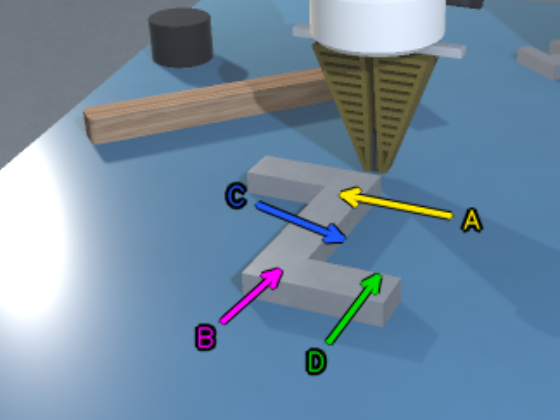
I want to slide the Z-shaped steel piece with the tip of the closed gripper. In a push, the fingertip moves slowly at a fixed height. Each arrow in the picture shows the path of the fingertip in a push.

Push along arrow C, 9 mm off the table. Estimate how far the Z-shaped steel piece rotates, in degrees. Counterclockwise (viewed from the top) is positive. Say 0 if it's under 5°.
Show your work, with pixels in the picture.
The push goes from (258, 205) to (341, 238).
In the picture, it goes mostly right.
The center of mass is at (317, 231).
The push's line passes through the center of mass.
Pushing right, through the center of mass, slides it with almost no turn.
Answer: 0
